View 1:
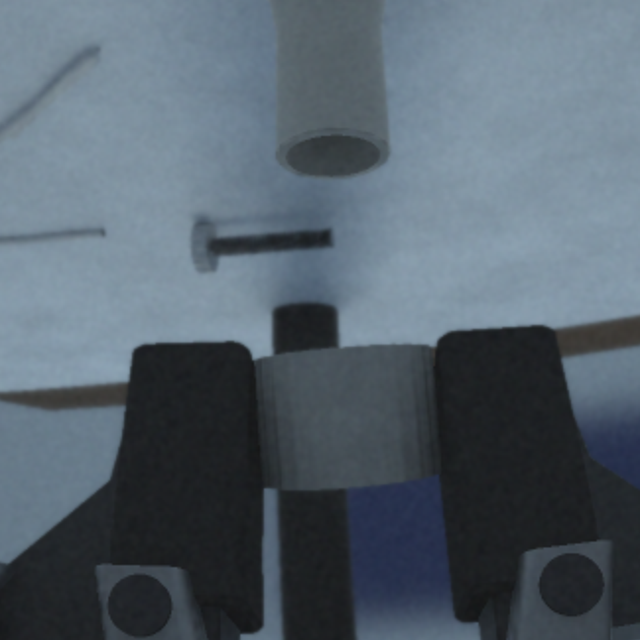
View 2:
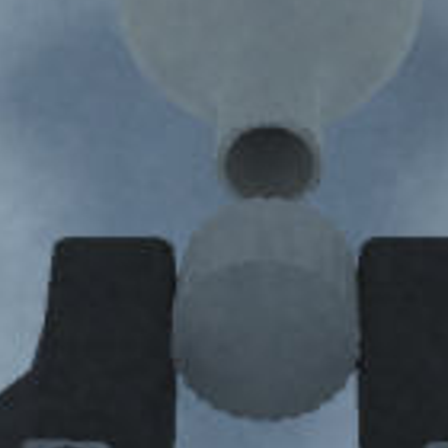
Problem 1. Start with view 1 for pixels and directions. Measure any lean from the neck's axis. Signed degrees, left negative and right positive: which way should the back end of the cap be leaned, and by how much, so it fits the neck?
-2°
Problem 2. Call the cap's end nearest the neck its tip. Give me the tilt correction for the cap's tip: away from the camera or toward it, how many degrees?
Away from the camera, 6°
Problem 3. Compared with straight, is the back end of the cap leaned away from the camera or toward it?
Away from the camera
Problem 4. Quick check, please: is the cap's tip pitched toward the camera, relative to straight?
Yes
